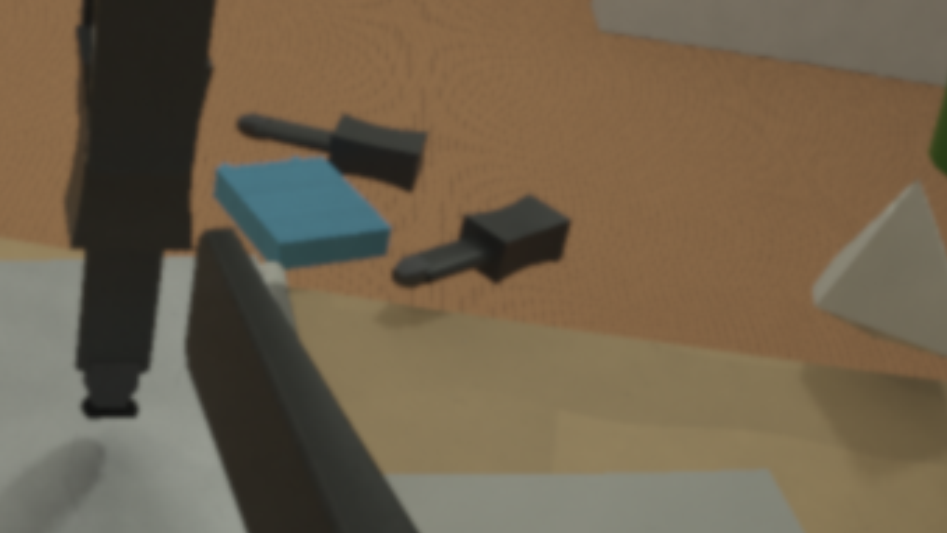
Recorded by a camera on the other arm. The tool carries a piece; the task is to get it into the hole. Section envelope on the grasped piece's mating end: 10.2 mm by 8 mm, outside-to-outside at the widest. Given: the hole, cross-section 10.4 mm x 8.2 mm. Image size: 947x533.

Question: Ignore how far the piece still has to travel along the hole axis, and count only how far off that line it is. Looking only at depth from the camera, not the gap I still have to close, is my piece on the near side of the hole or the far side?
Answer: It's on the near side.

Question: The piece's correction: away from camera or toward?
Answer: Away from the camera.

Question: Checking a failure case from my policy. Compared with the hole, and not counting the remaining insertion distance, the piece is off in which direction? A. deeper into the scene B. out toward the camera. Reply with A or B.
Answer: B
